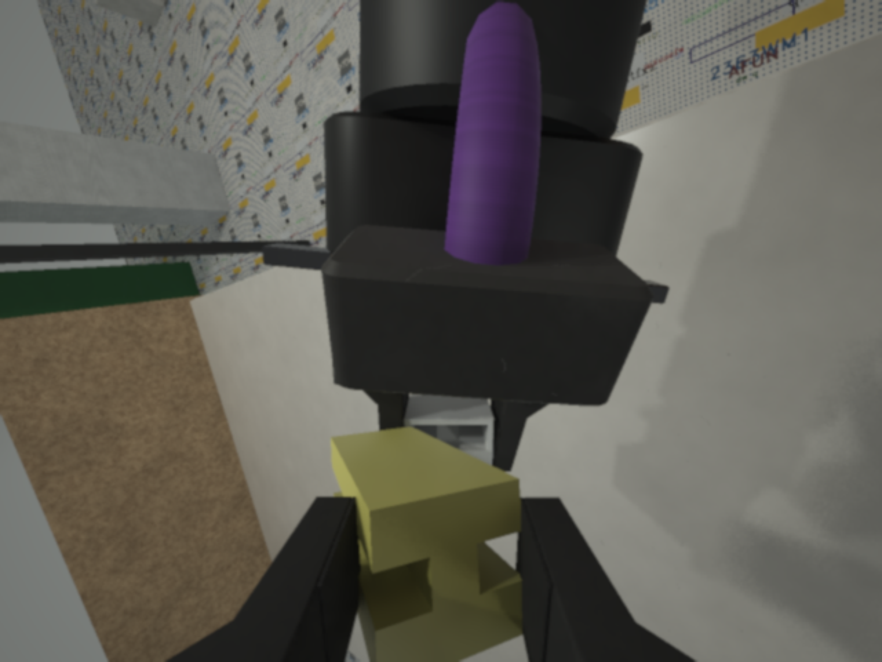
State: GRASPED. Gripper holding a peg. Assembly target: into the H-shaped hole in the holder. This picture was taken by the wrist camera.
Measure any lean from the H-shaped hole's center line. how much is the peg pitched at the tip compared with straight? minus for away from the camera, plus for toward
-21°
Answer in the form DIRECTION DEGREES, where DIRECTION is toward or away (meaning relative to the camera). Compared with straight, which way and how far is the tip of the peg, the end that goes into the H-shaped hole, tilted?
away 21
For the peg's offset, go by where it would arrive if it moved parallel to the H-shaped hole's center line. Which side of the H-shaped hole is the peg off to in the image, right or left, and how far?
Left, 25.4 mm
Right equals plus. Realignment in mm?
25.4 mm
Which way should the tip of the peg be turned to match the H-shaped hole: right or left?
Right
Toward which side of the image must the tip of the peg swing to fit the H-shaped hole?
Right
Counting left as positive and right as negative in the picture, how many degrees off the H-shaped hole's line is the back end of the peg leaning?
-20°
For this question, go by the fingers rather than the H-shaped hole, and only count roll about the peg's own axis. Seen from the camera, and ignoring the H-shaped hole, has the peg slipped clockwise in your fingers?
No
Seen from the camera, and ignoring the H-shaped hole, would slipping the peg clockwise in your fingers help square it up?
Yes
